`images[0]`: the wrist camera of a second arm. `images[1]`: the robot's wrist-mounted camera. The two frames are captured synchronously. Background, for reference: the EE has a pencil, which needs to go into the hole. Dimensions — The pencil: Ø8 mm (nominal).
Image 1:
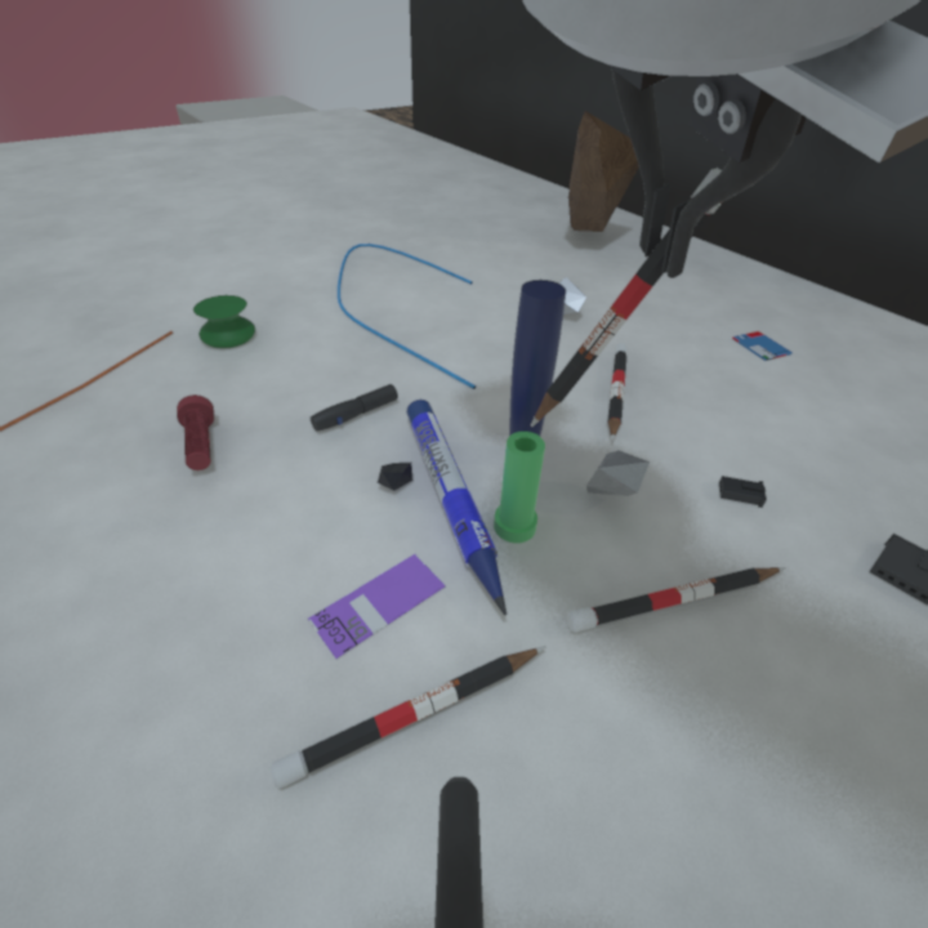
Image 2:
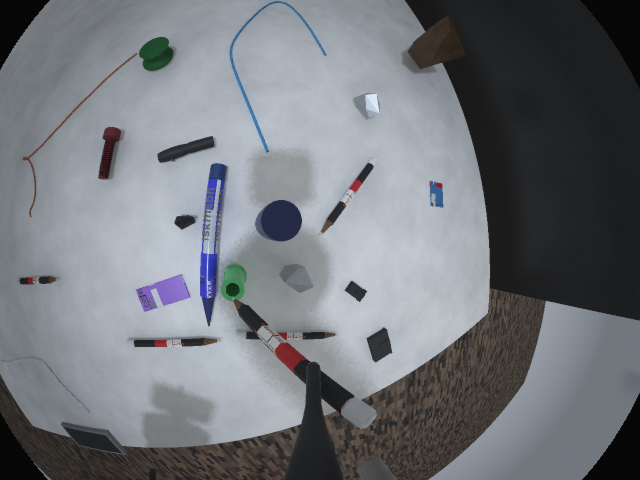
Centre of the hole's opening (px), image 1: [525, 444]
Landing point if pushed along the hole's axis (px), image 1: [528, 447]
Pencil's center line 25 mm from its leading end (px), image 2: [250, 317]
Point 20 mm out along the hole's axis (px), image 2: [231, 299]

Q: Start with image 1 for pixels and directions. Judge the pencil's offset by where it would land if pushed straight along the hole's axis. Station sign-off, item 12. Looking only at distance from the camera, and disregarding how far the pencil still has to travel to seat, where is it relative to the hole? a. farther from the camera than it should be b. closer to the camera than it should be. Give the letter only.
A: b

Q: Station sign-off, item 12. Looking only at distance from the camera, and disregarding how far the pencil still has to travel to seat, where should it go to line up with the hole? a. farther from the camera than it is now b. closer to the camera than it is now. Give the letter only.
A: a
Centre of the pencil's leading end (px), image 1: [531, 425]

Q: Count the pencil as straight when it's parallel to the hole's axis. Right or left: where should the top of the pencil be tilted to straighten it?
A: left

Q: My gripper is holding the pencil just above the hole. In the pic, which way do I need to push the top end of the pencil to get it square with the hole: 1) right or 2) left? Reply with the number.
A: 2
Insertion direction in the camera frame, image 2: [-0.31, -0.05, 0.95]
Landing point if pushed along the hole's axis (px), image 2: [233, 293]
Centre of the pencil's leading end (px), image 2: [232, 297]
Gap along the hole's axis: 11 mm
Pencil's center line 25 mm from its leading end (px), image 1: [568, 378]
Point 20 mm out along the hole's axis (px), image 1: [531, 404]
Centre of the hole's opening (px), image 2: [232, 289]

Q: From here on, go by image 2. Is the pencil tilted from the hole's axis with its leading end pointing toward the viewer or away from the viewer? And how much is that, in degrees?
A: 6 degrees toward
